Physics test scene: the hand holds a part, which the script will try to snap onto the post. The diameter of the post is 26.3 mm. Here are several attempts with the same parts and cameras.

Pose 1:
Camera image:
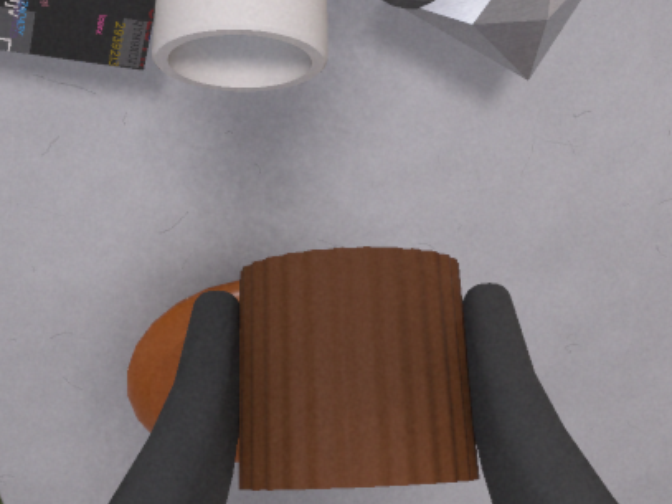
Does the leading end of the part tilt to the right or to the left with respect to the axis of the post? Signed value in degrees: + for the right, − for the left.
-2
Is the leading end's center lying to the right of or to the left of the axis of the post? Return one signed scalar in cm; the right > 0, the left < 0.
1.61
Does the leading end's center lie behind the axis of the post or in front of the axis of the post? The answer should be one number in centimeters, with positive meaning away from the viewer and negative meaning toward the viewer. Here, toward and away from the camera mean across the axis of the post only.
0.47
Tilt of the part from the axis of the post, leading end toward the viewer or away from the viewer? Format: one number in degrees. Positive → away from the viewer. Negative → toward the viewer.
2
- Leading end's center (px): (349, 269)

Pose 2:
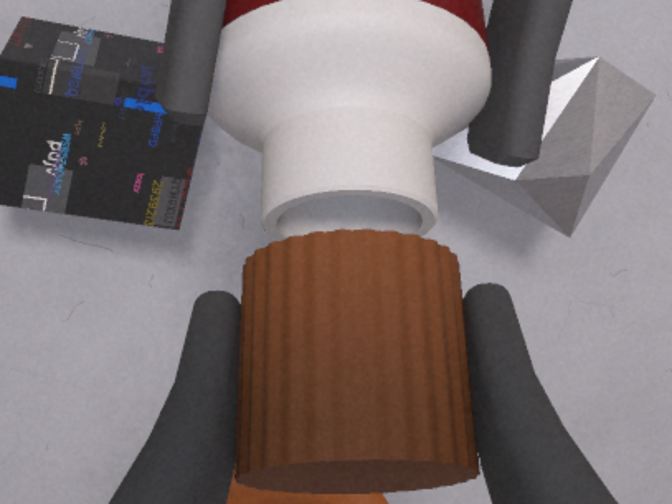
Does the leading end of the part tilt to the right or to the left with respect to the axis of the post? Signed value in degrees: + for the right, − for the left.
0
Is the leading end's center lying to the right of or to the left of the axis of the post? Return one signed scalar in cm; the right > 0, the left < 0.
0.00
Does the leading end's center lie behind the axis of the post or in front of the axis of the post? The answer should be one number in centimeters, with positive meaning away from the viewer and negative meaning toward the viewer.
0.00
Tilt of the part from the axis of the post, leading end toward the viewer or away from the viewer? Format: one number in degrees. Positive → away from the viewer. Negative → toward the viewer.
0
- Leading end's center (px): (350, 268)

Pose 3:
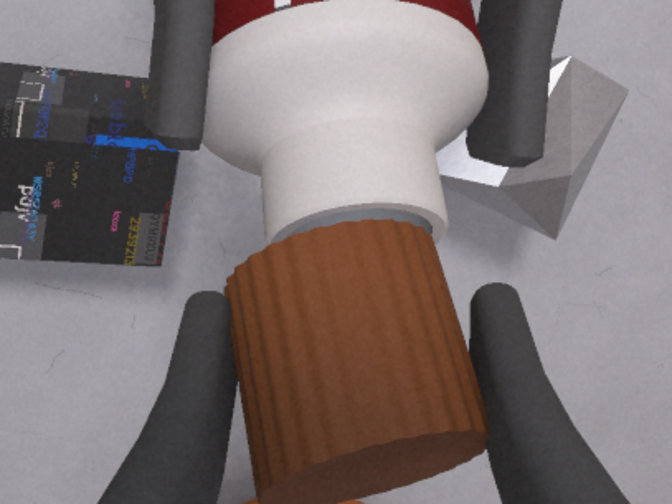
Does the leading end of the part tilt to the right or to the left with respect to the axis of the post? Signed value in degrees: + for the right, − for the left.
-7
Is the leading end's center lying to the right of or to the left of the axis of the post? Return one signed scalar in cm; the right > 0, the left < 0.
-0.44
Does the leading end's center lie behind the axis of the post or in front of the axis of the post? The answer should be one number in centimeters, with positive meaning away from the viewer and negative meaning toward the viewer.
0.38
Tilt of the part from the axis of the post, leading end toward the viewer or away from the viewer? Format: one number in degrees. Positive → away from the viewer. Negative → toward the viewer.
2
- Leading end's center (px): (330, 270)

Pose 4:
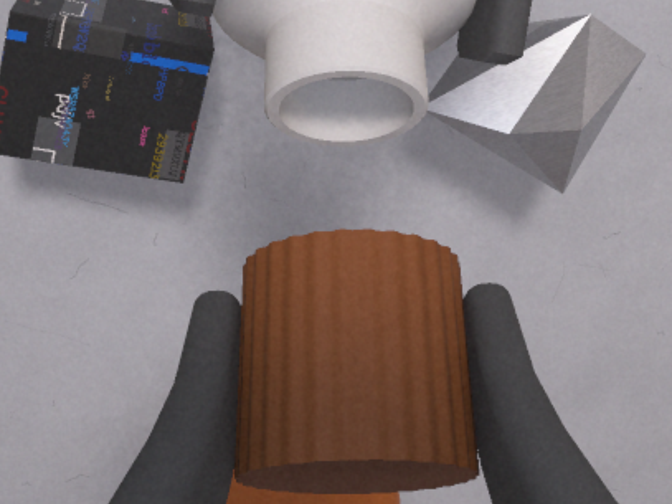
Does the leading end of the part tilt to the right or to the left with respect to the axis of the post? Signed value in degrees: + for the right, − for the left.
0
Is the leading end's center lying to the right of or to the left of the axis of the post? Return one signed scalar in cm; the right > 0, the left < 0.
0.00
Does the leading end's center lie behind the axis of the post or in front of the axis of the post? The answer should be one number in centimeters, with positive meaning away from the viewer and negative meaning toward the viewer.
-0.01
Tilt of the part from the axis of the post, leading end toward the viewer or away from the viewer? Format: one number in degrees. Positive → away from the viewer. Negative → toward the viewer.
0
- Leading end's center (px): (351, 268)

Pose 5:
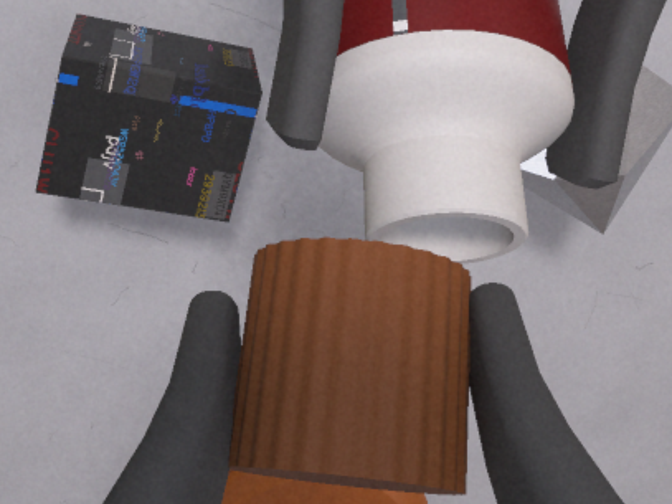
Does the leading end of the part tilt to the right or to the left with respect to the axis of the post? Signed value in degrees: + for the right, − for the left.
6
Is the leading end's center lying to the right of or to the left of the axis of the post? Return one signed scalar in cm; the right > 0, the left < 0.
-1.29
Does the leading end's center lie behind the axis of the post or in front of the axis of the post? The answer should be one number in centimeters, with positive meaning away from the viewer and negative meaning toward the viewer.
-1.54
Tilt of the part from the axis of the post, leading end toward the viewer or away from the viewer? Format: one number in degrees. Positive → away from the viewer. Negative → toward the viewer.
-3
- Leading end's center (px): (361, 269)

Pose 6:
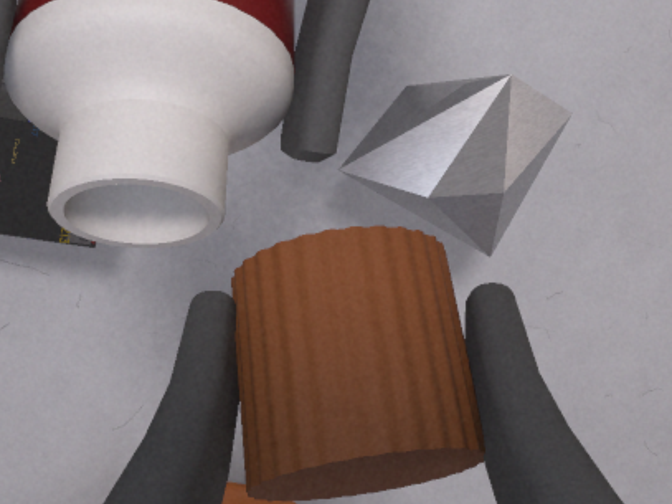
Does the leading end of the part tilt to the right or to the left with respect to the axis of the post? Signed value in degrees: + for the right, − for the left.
-7
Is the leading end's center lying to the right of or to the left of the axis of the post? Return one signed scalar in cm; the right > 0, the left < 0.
2.99
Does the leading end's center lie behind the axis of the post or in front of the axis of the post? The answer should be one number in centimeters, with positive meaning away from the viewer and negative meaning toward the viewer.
-0.43
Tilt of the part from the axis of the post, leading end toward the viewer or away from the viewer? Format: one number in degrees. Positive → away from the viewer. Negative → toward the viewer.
-1
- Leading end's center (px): (339, 269)

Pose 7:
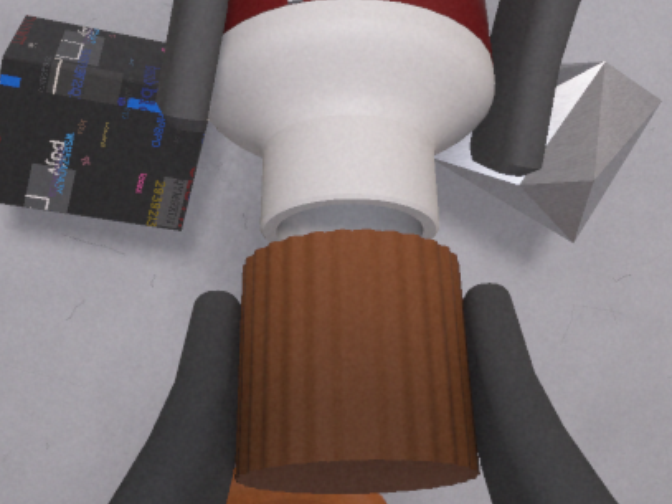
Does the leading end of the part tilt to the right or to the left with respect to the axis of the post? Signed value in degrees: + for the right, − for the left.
-1
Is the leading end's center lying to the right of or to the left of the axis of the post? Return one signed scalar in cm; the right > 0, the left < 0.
0.01
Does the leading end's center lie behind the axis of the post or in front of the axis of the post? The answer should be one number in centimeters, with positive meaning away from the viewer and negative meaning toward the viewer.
0.04
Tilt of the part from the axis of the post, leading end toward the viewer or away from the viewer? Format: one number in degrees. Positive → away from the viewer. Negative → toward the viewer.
0
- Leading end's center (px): (350, 268)

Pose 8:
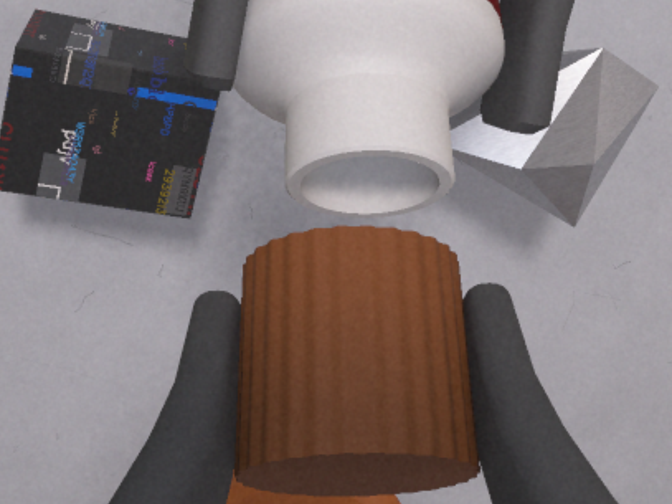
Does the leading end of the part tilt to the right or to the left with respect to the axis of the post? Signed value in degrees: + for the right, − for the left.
0
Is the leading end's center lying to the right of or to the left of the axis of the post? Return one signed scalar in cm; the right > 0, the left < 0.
-0.33
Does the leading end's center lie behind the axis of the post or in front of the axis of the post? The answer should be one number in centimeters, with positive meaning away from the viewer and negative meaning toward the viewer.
-0.23
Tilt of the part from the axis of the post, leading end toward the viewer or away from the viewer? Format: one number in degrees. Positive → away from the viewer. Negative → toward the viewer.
1
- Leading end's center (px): (350, 268)
